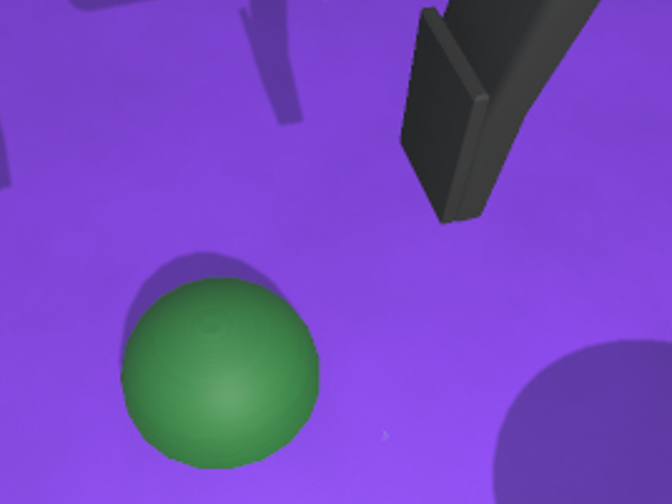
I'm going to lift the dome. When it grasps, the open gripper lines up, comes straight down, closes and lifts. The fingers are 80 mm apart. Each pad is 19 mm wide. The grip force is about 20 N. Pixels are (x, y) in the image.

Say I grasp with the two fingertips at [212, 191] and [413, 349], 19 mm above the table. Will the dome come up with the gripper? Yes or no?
No
